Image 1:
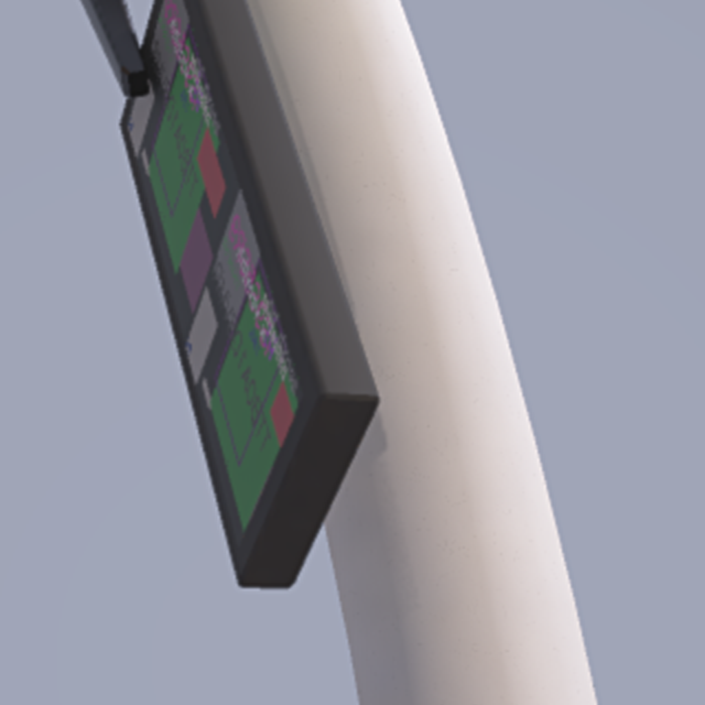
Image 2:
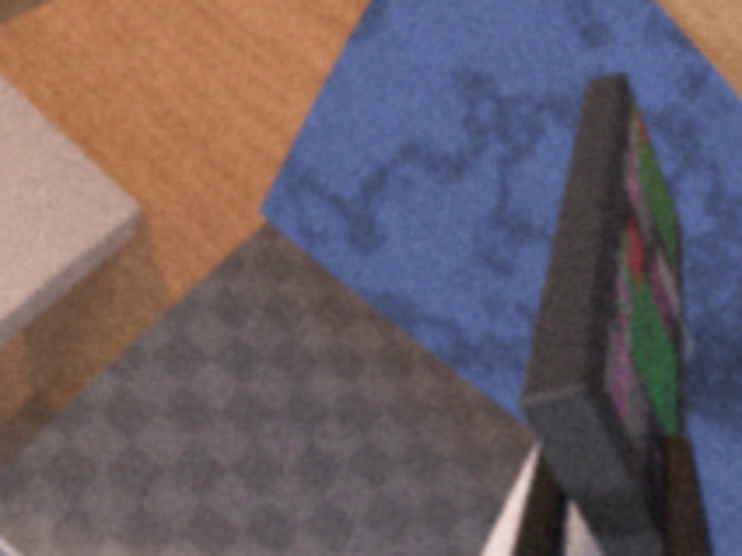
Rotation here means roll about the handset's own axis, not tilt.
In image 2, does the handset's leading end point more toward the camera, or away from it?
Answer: away
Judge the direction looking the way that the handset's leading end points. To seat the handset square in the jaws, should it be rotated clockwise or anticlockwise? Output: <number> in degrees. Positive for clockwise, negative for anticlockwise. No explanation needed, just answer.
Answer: 19
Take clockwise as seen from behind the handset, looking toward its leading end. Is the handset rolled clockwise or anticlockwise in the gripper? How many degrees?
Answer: anticlockwise, 19°
